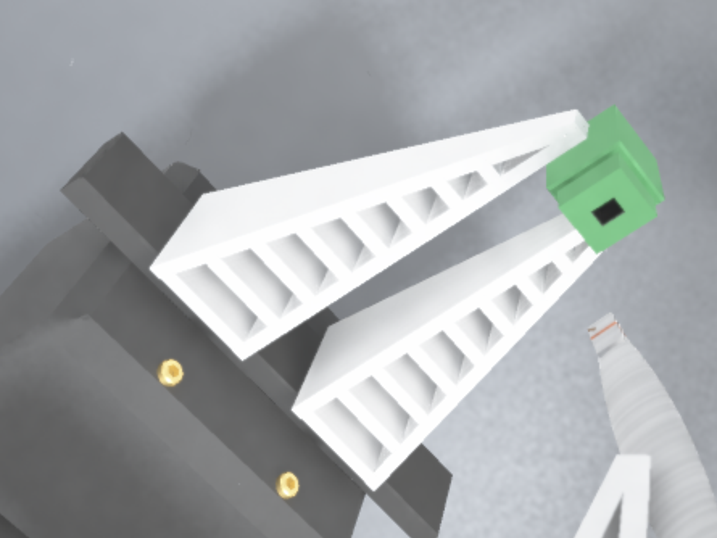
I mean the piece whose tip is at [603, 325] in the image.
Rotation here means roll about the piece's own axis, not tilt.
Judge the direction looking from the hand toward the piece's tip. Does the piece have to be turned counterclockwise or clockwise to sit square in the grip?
clockwise
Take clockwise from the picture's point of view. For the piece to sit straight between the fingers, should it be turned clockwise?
yes
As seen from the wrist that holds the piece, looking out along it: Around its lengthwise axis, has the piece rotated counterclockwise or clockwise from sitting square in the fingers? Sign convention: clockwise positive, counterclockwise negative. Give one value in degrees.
-32
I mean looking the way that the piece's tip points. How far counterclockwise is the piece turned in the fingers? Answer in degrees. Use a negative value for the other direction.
32
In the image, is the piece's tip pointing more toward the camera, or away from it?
away
